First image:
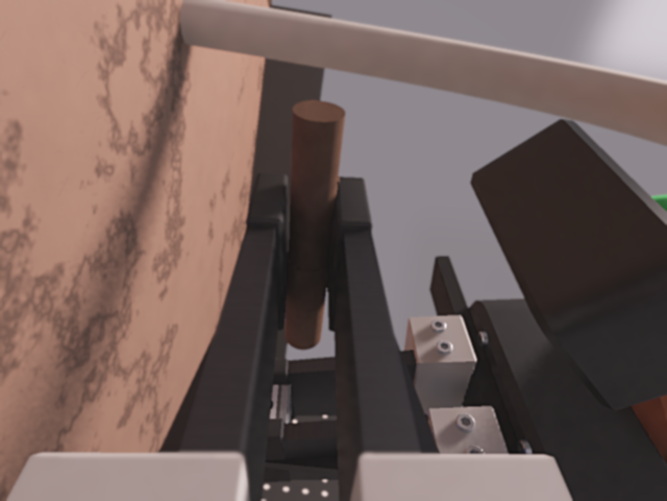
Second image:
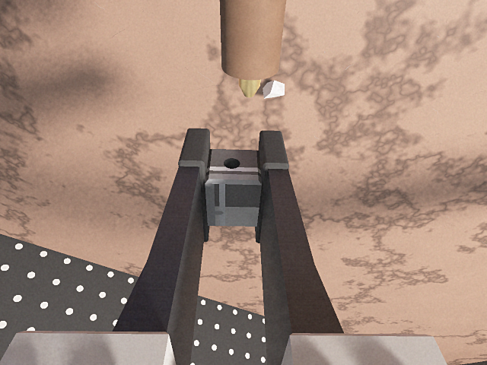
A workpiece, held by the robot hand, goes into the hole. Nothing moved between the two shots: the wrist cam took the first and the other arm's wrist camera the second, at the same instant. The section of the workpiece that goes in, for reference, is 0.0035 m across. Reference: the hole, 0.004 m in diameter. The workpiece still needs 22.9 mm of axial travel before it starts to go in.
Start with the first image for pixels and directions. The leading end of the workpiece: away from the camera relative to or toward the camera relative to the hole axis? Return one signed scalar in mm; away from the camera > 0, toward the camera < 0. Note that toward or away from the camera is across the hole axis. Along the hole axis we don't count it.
1.9
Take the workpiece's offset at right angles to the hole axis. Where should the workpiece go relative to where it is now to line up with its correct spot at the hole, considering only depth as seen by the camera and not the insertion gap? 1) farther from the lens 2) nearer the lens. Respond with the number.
2
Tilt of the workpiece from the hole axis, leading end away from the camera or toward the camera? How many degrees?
Away, 1.1°
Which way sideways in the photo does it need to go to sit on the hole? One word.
left
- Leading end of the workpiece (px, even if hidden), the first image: (302, 346)
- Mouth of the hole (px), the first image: (266, 404)
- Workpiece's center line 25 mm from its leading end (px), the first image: (307, 275)
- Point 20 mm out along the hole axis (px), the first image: (263, 362)
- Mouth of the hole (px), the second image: (231, 163)
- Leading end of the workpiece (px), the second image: (249, 95)
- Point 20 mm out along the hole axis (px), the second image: (233, 84)
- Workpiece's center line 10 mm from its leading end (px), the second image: (251, 31)
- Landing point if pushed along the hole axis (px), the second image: (243, 191)
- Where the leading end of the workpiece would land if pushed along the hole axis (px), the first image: (301, 396)
